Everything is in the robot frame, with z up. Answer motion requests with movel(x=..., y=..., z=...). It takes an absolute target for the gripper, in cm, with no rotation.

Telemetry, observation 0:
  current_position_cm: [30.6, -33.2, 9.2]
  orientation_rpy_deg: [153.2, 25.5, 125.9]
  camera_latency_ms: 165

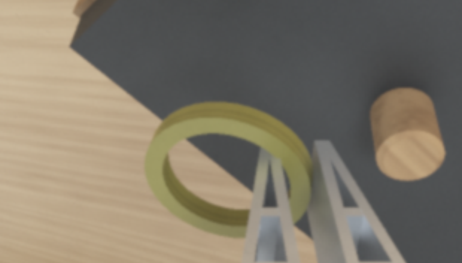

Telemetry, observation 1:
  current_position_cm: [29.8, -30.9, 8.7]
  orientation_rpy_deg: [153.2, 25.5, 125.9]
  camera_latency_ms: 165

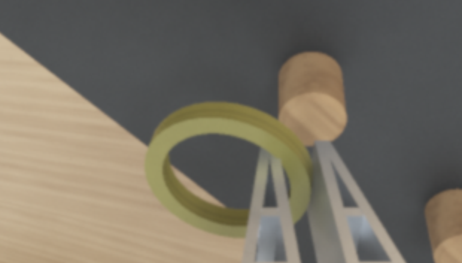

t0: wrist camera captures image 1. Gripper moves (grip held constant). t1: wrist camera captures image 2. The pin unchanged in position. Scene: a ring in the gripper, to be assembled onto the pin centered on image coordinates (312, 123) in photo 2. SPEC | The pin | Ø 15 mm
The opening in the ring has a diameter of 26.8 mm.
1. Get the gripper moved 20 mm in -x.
movel(x=27.8, y=-30.9, z=8.7)
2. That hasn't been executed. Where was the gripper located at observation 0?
[30.6, -33.2, 9.2]
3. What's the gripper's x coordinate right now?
29.8
